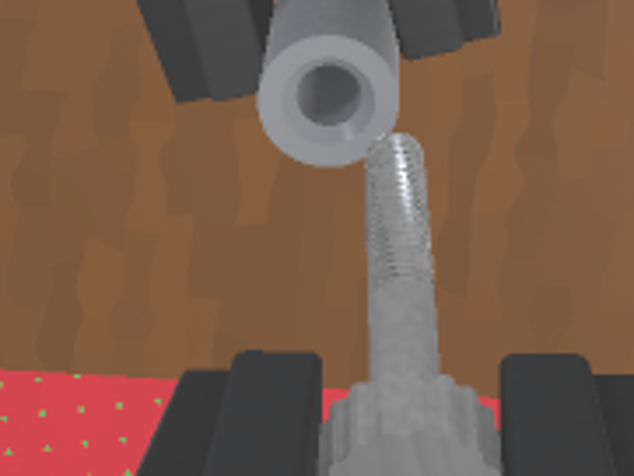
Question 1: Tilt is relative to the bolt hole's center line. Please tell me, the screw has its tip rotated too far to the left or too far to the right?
Too far to the left.
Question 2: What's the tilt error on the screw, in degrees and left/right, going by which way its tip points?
2° left
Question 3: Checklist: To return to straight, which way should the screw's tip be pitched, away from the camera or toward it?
The tip should be pitched 8° away from the camera.
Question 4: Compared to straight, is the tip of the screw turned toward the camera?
Yes
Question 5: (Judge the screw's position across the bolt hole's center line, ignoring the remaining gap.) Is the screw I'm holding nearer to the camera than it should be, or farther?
It's farther than it should be.
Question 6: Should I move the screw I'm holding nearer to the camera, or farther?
I should move it nearer.
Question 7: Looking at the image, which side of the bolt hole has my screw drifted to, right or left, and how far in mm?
Right, 5.8 mm
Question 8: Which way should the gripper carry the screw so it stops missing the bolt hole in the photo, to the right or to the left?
It should carry it to the left.
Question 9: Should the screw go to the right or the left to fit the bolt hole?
It should go to the left.
